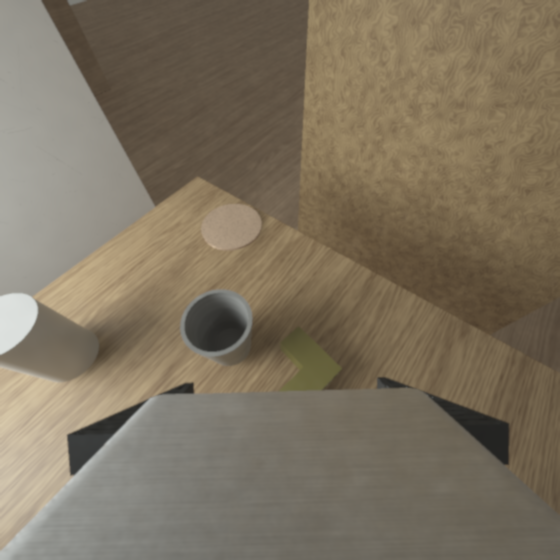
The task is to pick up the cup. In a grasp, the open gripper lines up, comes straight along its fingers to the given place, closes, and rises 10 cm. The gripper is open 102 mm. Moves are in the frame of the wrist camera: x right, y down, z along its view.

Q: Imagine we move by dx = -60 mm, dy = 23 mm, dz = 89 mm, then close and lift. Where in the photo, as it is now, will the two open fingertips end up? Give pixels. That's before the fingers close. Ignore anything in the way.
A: (158, 375) and (272, 372)

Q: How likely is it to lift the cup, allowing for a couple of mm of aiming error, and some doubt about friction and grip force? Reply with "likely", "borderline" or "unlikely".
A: unlikely

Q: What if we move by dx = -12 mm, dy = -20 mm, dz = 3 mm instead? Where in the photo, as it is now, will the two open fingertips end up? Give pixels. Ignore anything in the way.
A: (175, 352) and (354, 347)

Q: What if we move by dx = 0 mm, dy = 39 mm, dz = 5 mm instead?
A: (196, 455) and (374, 450)

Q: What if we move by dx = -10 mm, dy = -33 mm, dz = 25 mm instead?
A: (191, 324) and (348, 320)

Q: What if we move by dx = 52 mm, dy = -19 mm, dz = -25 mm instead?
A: (289, 372) and (510, 366)
